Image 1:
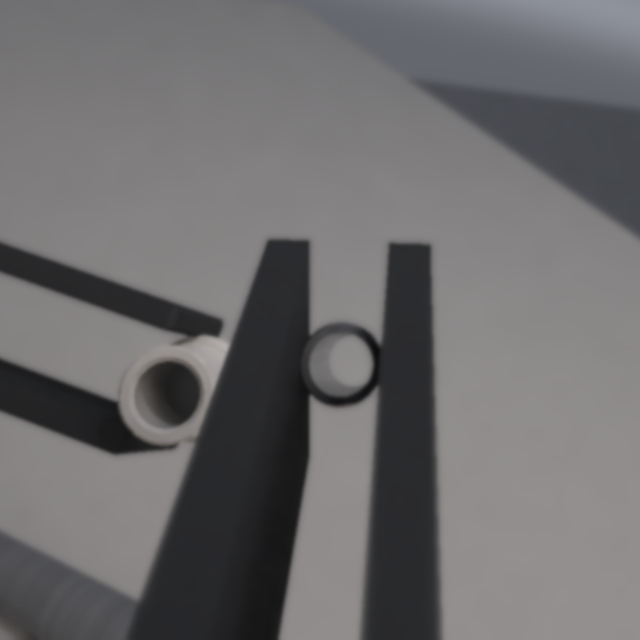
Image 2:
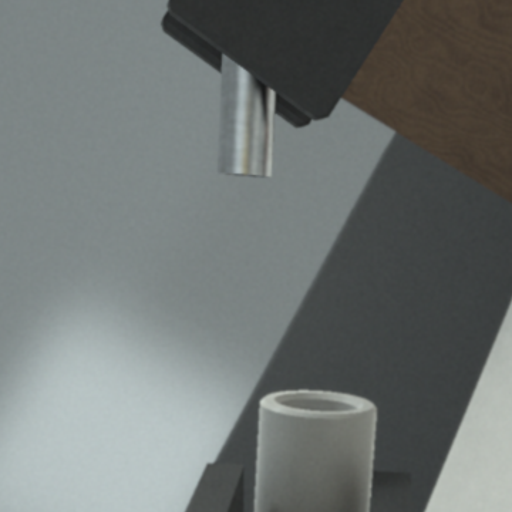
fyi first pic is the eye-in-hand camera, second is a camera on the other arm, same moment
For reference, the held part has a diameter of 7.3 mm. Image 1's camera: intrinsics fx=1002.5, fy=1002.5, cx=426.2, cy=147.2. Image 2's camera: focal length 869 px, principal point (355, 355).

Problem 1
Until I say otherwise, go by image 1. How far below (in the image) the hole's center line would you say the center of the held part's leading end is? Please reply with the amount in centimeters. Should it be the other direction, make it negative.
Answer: -0.48
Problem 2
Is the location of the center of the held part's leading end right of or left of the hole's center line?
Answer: right
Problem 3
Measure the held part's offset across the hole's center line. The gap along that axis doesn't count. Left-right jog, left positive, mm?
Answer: 26.0 mm
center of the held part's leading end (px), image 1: (354, 360)
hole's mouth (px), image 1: (166, 395)
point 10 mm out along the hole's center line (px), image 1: (147, 398)
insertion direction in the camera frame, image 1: [-0.02, 0.19, 0.98]
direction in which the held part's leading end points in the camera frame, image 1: [-0.02, 0.19, 0.98]
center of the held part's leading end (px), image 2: (244, 175)
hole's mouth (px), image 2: (318, 401)
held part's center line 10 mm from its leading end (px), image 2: (248, 97)
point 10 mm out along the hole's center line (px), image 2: (324, 312)
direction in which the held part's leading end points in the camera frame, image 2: [-0.07, 0.99, 0.15]
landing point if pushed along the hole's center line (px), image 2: (235, 361)
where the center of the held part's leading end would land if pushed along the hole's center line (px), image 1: (362, 357)
